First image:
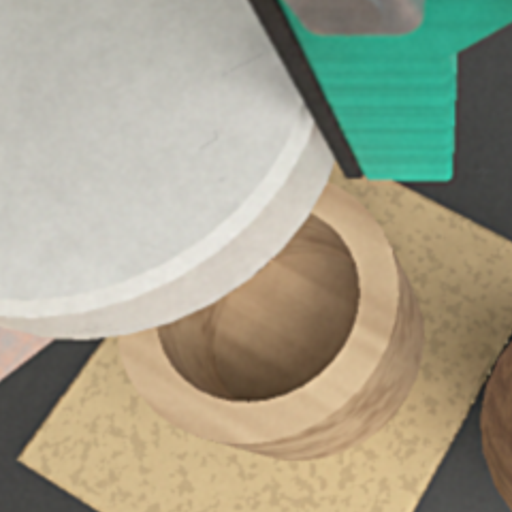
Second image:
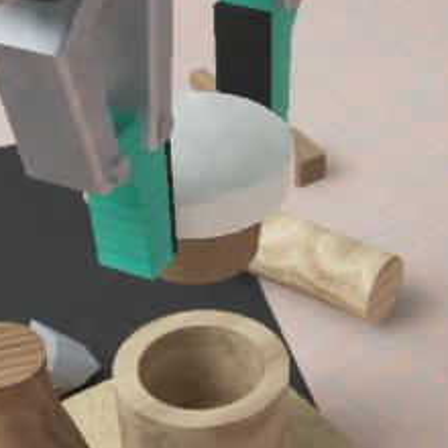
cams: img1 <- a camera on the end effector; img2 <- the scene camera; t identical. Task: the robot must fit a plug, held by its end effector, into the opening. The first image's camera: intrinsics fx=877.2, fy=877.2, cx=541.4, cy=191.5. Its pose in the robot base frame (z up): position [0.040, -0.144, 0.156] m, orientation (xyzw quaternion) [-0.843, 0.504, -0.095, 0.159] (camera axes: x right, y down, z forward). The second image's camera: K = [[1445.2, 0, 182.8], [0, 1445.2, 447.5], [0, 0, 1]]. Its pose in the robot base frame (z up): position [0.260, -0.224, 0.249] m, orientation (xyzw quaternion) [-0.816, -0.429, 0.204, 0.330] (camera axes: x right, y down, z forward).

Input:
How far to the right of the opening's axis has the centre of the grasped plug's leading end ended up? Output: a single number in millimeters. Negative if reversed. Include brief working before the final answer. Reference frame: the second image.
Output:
Leading end at (197, 246), opening at (201, 366)
Gap along the axis ≈ 36.7 mm
Pushed straight in, it lands at (204, 379)
Its miss has a component of 3.1 px right
Scale that way ≈ 4.42 px/mm
Offset = 3.1 / 4.42 = 0.7 mm
Final answer: 0.7

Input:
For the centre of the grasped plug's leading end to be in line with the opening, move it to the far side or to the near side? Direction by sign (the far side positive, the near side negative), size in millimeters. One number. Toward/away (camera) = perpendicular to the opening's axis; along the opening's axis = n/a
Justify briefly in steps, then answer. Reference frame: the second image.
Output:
The second image: leading end at (197, 246), opening at (201, 366)
The first image: leading end at (190, 186), opening at (258, 299)
Let g be the gap along the axis, d the offset away from the second image's camera, and s the offset to the right in the second image
s ≈ 0.7 mm
In the second image it looks 24.8 mm out along the axis: 0.75 g + 0.66 d = 24.8
In the first image it looks -4.4 mm across the axis (down is positive): 0.93 d - 0.38 s = -4.4
Solving: g = 37.0 mm, d = -4.4 mm
Final answer: 4.4
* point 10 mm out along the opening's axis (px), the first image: (235, 280)
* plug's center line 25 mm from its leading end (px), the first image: (73, 69)
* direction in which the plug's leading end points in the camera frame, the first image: [0.00, 0.36, 0.93]
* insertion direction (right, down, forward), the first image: [0.00, 0.36, 0.93]
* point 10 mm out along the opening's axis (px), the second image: (199, 332)
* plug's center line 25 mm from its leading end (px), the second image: (192, 142)
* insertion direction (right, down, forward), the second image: [0.05, 0.71, 0.70]
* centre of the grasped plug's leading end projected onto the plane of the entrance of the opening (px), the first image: (285, 280)
